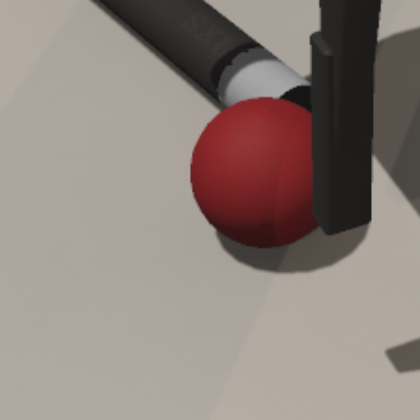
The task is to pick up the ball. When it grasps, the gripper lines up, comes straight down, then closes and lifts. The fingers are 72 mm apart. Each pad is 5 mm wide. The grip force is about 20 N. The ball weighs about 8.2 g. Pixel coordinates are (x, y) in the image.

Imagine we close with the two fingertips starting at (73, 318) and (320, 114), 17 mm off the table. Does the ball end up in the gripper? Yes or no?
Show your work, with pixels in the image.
Way in: clear.
The fingers overlap it by 13 mm from their tips.
Width at the pads: 29 mm
Once gripped, the pads press on it about 10° from head-on.
Weight: about 8.2 g
Center of mass: (265, 172), 1 mm horizontally from the middle of where it's gripped
The pads can hold that.
Answer: Yes
